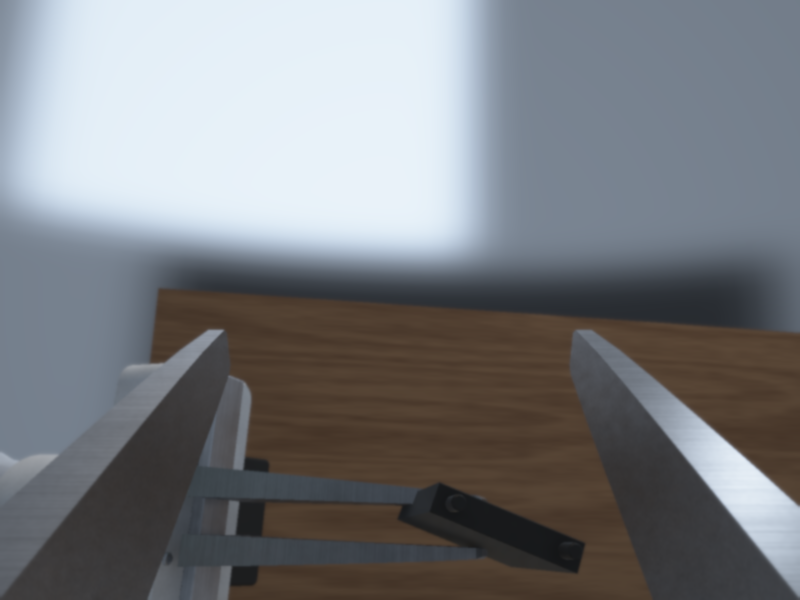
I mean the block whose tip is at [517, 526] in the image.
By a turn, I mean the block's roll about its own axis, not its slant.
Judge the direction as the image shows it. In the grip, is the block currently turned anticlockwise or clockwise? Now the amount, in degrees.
18.8° clockwise
